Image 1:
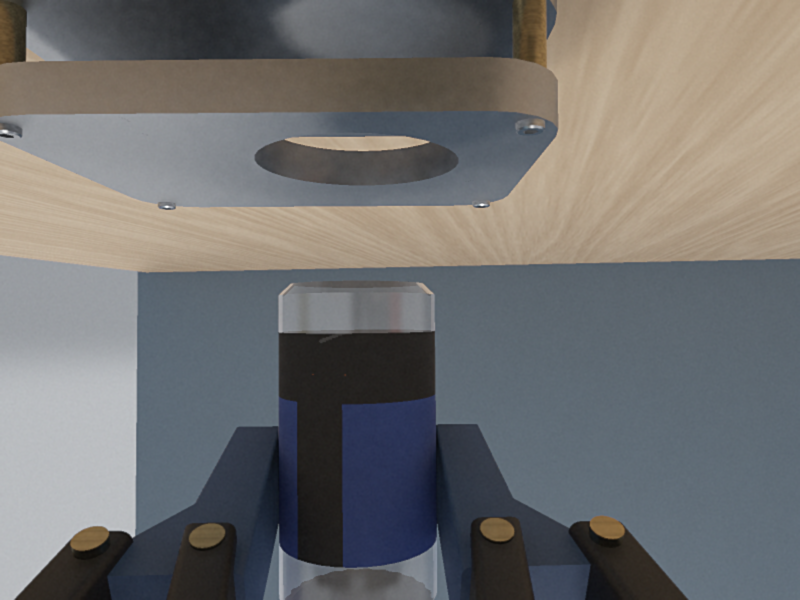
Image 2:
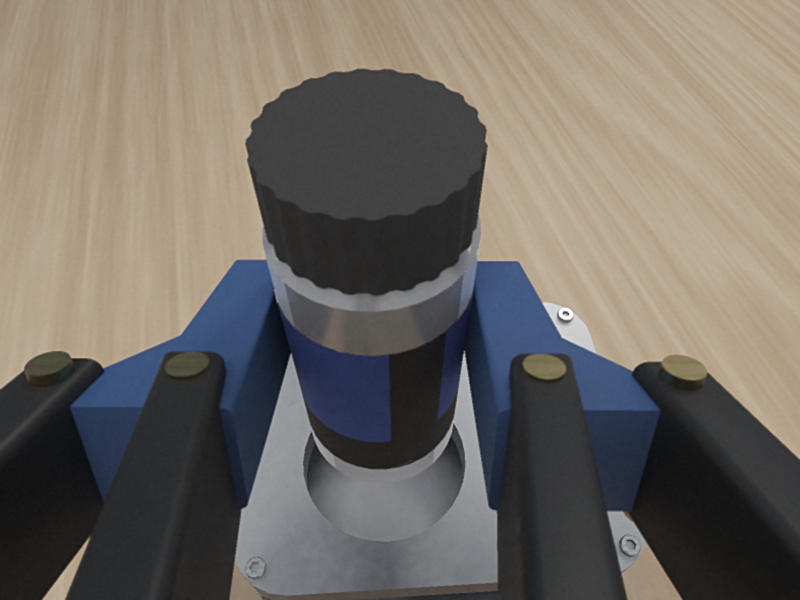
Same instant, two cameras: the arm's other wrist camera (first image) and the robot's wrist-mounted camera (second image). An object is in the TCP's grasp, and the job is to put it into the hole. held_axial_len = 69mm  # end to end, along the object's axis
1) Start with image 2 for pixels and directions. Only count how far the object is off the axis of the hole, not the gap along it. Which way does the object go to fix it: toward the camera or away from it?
Away from the camera, 1 mm.

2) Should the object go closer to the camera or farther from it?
Farther

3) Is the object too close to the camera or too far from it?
Too close
